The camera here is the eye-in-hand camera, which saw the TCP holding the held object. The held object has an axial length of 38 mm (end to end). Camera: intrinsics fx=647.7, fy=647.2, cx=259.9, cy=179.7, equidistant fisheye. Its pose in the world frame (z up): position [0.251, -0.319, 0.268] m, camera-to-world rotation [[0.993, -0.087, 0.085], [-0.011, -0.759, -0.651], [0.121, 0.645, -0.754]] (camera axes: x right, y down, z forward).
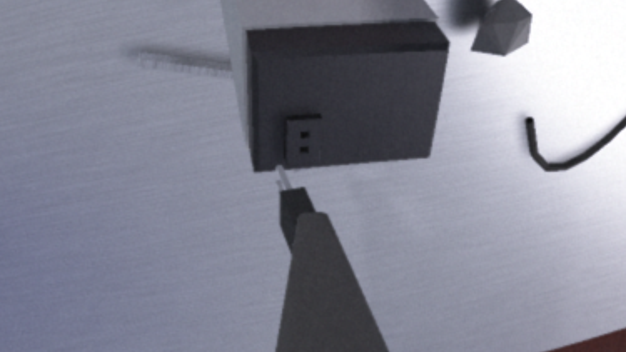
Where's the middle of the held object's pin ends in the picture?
[278, 175]
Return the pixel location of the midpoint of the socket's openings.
[304, 143]
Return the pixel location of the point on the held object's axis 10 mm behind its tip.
[289, 201]
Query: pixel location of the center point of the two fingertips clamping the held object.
[310, 251]
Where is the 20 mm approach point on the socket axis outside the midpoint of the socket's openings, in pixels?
[317, 191]
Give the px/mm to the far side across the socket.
2.9
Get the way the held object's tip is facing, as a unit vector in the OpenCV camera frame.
[-0.25, -0.64, 0.73]
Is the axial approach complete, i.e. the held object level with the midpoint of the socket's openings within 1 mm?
no
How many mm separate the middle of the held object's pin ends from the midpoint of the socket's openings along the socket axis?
13.2 mm
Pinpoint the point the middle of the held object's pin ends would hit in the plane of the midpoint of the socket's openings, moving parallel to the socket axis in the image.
[271, 144]
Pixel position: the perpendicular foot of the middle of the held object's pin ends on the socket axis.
[312, 173]
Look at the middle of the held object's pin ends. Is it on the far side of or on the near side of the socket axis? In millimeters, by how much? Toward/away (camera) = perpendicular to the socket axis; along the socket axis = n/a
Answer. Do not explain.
2.4 mm to the near side
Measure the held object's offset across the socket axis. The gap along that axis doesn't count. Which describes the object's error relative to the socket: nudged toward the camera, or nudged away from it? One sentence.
It's nudged toward the camera.
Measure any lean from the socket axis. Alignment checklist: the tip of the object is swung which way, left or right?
left
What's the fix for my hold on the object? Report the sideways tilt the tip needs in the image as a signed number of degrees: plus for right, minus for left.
7.1°
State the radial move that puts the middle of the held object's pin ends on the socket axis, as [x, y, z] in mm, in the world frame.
[8.9, -0.6, 0.0]
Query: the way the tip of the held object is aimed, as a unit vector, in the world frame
[-0.13, 0.01, -0.99]
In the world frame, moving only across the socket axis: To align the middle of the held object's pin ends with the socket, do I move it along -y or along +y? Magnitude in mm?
0.6 mm -y
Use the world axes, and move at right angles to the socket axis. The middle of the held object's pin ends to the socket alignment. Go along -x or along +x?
+x
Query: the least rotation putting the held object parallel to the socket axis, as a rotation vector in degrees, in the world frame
[-1, -7, 0]
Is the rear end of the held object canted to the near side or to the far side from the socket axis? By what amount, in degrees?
2.3° to the far side
